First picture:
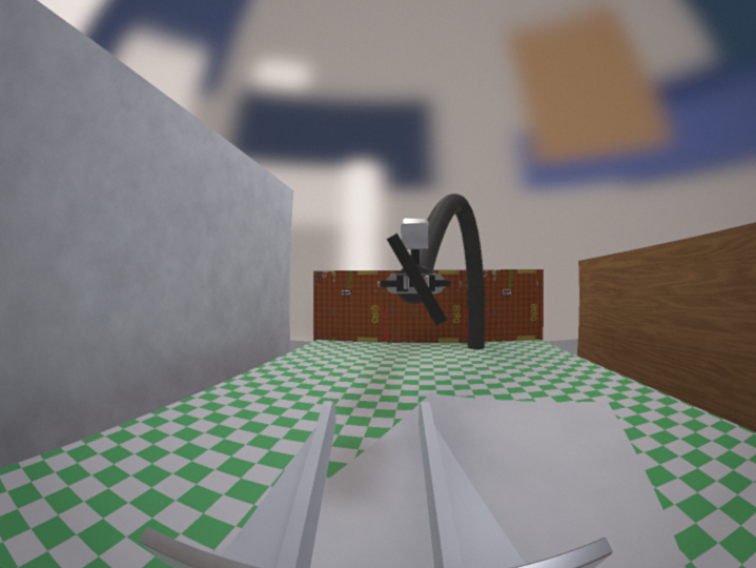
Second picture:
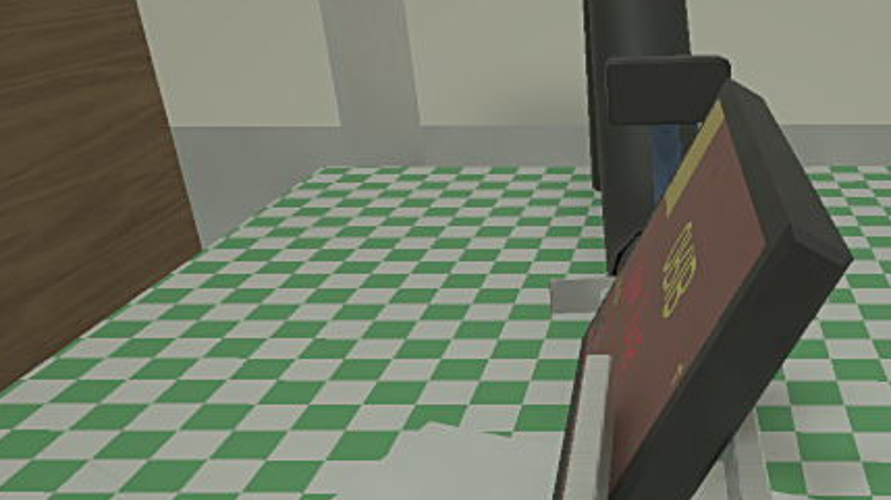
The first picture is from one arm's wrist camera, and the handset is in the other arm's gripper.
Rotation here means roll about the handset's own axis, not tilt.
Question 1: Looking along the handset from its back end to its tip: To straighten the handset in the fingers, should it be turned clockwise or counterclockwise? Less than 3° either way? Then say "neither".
Counterclockwise
